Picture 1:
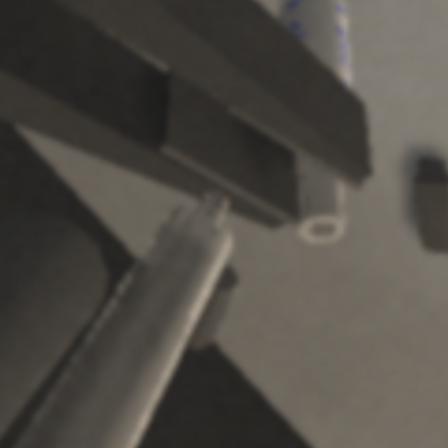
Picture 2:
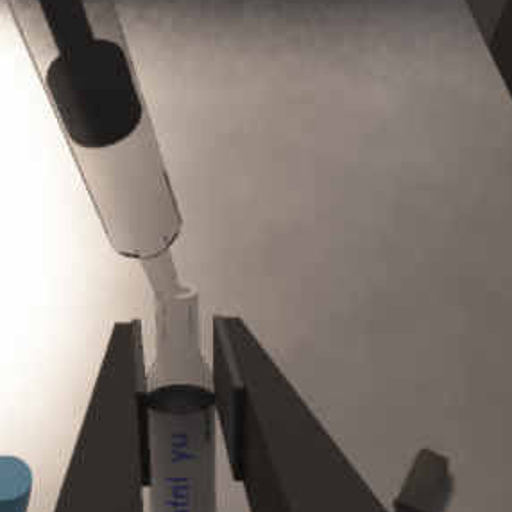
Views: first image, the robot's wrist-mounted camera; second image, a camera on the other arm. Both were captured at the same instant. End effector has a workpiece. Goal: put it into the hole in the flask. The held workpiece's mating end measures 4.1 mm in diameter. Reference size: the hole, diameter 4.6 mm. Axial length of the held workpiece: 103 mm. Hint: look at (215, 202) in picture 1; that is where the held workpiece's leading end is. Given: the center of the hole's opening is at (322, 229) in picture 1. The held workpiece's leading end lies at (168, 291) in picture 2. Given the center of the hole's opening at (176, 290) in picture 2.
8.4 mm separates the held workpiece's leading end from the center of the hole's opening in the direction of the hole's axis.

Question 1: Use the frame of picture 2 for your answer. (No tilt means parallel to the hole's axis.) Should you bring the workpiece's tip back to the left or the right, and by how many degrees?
The left, 12°
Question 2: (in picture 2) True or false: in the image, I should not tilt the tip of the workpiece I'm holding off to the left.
False
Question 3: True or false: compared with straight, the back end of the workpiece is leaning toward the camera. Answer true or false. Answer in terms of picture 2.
true
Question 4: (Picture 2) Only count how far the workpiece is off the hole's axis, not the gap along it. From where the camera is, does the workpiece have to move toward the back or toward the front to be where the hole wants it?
back
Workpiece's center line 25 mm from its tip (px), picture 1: (169, 284)
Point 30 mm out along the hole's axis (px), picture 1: (330, 414)
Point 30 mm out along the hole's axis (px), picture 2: (170, 84)
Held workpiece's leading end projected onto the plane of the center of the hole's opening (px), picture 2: (170, 351)
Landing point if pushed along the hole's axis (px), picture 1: (217, 152)
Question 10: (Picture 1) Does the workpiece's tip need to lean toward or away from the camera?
It needs to lean toward the camera.
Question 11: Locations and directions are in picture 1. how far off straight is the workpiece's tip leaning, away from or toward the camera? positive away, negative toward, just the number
+33°
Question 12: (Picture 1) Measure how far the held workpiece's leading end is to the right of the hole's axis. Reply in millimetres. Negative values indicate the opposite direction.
-15.3
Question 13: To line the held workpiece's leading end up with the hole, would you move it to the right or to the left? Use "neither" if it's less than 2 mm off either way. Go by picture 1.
Right
